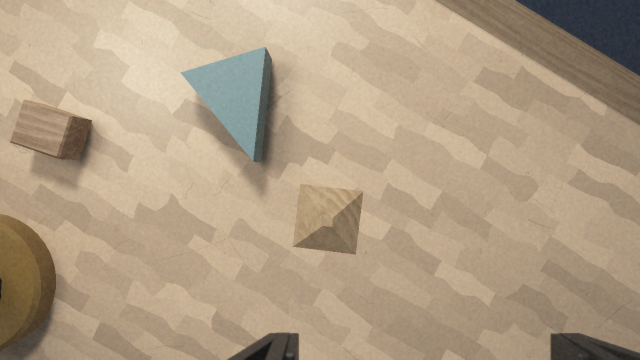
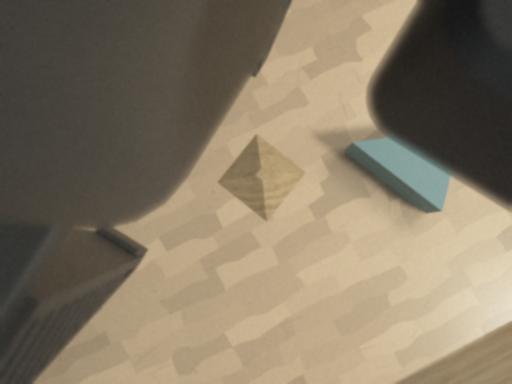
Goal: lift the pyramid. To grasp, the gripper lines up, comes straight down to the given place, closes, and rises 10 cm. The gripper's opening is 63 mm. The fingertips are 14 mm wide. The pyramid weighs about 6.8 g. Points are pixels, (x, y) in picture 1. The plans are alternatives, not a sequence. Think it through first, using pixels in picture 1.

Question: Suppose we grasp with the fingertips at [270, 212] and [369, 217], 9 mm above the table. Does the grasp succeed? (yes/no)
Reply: Way in: clear.
The fingers overlap it by 8 mm from their tips.
They meet a corner or a slope.
That's too steep for friction to hold.
Answer: no

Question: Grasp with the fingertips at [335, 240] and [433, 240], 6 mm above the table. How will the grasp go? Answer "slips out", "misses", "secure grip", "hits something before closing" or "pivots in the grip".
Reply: Way in: a finger hits the pyramid at [331, 231].
Answer: hits something before closing
